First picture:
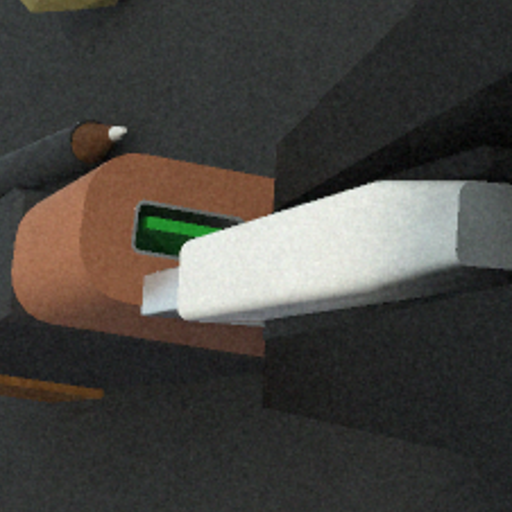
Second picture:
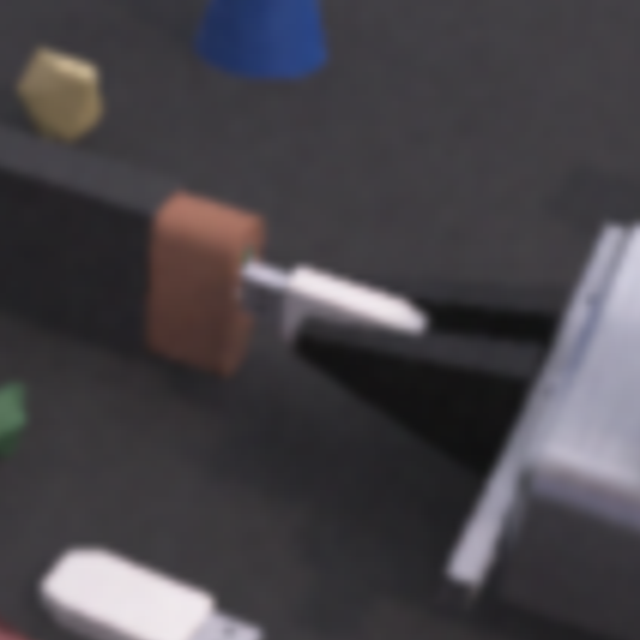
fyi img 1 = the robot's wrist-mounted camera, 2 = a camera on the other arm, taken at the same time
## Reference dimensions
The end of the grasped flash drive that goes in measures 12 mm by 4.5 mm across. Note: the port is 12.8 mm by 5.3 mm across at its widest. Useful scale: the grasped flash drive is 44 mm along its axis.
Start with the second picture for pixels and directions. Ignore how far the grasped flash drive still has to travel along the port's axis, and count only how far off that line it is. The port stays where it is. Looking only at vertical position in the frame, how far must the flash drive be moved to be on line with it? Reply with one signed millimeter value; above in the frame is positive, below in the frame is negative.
+4 mm

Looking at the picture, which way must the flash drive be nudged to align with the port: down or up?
Up

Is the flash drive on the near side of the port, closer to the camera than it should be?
Yes

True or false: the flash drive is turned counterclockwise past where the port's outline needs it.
True
